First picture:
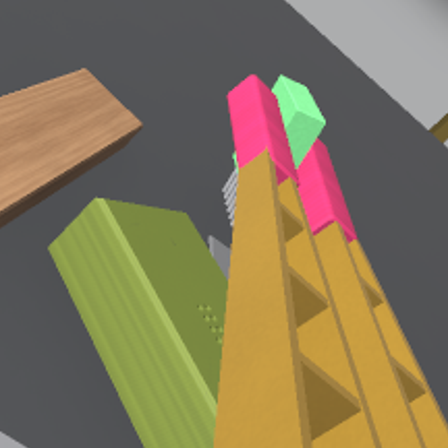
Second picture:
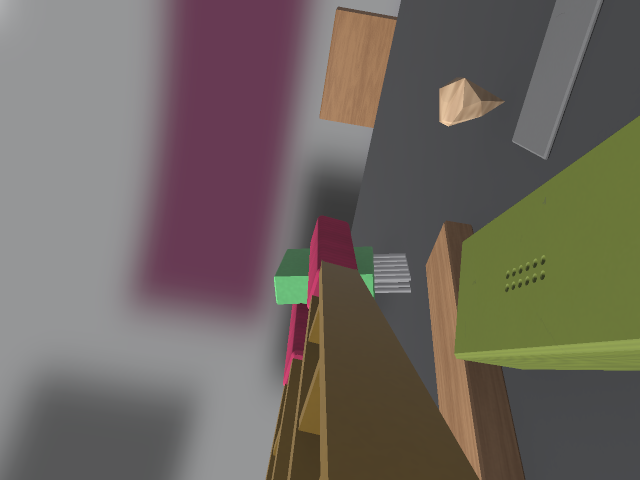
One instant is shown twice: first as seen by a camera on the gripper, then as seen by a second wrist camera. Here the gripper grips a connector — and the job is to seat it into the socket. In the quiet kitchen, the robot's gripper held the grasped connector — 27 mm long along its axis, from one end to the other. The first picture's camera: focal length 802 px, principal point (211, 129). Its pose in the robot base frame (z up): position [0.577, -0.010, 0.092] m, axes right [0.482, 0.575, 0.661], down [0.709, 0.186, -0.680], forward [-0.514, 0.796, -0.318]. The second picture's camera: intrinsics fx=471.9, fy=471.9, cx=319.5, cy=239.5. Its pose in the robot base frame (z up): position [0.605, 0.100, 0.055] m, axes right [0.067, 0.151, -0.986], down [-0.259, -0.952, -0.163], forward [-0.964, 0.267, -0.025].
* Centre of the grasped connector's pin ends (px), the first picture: (233, 209)
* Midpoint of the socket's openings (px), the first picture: (219, 334)
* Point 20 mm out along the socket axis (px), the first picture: (291, 269)
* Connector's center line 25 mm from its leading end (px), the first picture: (297, 106)
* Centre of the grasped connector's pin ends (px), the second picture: (407, 271)
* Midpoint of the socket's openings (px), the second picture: (523, 274)
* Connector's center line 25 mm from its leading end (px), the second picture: (290, 274)
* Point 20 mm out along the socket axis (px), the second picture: (410, 256)
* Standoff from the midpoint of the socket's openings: 16.2 mm
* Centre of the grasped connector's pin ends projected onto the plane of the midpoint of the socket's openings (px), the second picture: (483, 283)
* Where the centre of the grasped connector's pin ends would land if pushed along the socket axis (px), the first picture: (180, 260)
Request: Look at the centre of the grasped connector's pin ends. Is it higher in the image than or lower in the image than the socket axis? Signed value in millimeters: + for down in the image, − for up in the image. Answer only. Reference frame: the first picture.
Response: -15.8
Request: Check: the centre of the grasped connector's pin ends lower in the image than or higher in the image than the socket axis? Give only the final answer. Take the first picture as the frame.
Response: Higher
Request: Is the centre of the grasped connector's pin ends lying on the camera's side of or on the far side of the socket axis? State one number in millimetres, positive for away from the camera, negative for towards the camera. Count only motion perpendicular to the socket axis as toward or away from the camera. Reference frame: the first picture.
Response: 8.8
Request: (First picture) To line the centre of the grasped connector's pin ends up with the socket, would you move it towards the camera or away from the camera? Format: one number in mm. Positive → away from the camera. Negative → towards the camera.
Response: -8.8
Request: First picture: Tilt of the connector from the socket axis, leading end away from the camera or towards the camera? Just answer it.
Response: Away
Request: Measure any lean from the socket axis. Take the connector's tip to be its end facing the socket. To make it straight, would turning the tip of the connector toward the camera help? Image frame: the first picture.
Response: Yes
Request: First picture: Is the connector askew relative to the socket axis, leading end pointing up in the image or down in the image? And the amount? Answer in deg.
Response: Down, 13 degrees
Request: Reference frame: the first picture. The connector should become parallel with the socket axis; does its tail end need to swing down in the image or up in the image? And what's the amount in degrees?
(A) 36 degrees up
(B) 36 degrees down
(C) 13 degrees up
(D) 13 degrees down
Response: D
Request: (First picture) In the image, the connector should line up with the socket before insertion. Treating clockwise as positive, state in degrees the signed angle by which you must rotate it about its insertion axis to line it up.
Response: -34°
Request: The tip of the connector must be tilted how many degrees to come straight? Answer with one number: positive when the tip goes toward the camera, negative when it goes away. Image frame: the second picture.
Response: -8°
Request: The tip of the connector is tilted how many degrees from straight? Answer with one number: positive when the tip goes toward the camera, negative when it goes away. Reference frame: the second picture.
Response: +8°
